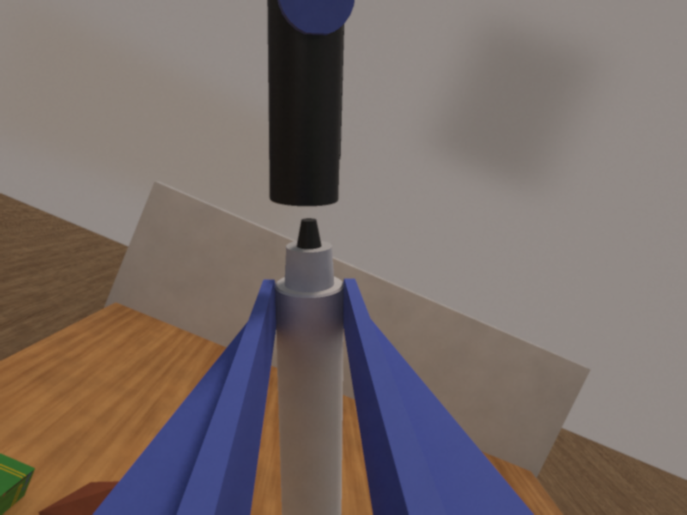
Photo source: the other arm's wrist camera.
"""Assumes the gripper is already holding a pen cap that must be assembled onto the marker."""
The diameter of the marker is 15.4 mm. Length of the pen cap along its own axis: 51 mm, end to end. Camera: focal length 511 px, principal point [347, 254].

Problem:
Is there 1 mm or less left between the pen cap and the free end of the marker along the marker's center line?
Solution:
no
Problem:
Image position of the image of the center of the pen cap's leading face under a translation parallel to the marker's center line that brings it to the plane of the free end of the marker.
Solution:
[304, 227]
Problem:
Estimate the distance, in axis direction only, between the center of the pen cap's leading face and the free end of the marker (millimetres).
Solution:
8
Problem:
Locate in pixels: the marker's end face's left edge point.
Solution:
[301, 219]
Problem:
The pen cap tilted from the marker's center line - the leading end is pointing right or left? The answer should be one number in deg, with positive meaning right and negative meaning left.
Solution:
-1.2
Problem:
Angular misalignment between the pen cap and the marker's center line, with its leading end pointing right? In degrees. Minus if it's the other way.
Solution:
-1.2
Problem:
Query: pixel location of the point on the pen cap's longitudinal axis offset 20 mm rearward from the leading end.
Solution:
[304, 125]
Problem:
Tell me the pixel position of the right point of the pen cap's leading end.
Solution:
[338, 200]
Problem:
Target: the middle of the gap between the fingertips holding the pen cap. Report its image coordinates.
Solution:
[309, 39]
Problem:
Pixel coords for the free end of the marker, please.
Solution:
[308, 219]
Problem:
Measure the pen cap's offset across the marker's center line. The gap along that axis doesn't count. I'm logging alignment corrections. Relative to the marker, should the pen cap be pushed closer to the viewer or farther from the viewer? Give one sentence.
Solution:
It should be pushed farther from the viewer.
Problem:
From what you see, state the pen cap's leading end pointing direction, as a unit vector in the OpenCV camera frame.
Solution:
[-0.03, 0.96, 0.29]
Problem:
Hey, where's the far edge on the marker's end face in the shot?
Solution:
[308, 218]
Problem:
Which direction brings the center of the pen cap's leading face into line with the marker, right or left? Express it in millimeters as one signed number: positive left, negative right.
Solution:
-1
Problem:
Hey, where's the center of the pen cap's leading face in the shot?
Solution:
[304, 199]
